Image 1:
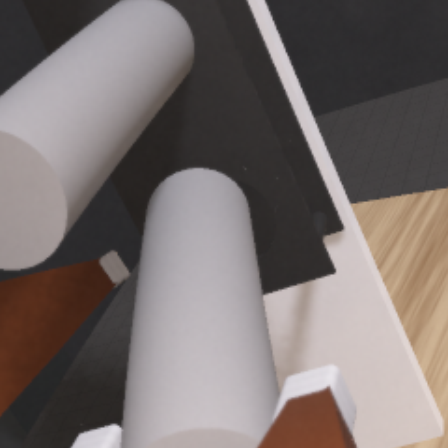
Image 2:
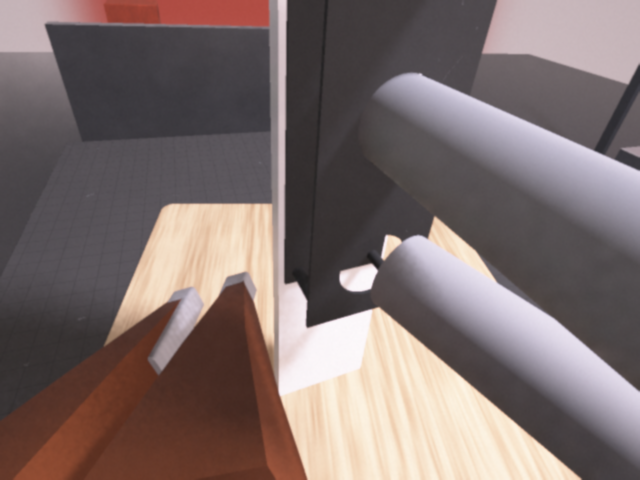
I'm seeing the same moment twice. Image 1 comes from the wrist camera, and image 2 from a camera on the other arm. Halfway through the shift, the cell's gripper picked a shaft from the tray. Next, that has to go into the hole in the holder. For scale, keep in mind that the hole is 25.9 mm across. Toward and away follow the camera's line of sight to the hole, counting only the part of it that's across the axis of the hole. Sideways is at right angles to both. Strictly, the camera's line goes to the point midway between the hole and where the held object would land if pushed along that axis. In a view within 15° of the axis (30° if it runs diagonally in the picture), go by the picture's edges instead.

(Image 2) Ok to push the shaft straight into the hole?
No. Tilt the shaft's tail end 12° left and 9° towards the camera, pivoting on its tip. Shift the shaft 6 mm left and 8 mm away from the camera. Then push it straight in.
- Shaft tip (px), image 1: (198, 218)
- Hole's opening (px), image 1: (226, 223)
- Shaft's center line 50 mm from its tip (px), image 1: (199, 313)
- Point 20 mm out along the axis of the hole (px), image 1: (210, 262)
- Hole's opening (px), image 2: (373, 266)
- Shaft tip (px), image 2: (400, 271)
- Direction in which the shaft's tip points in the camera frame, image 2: [-0.62, -0.50, 0.61]
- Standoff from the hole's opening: 14 mm
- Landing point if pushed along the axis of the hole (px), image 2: (377, 244)
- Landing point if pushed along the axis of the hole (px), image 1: (210, 192)
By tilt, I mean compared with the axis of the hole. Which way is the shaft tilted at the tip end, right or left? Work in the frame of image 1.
Left
